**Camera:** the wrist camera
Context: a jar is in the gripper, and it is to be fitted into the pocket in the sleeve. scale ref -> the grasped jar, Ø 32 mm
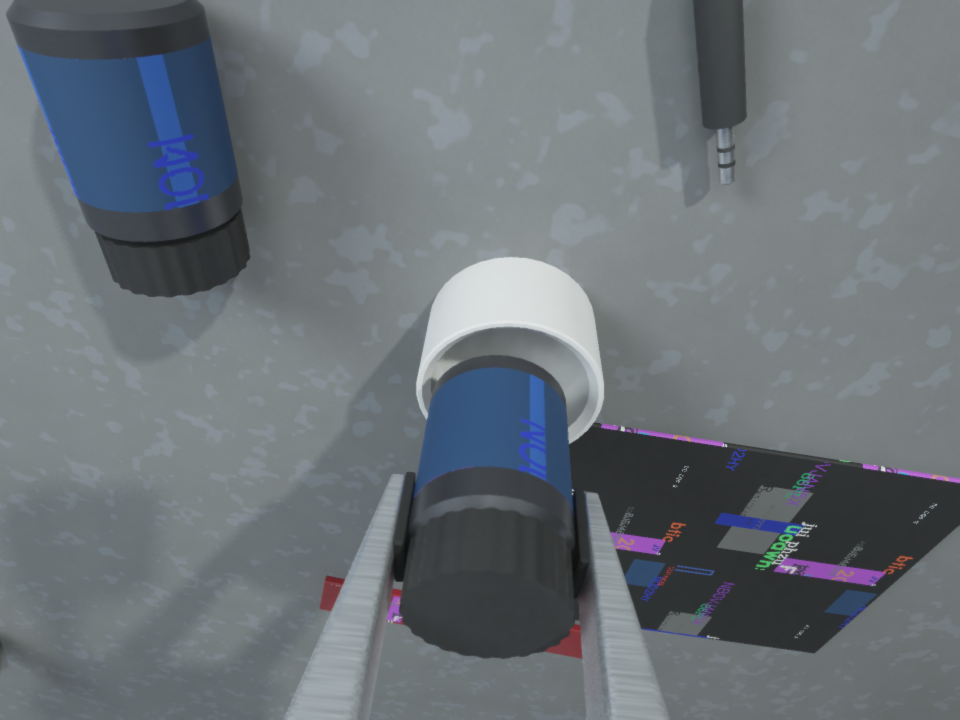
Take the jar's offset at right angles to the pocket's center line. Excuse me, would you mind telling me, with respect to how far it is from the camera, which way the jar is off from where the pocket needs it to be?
Too near the camera
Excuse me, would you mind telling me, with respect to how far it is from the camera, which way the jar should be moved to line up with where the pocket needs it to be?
Farther from the camera
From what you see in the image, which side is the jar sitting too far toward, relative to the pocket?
The left
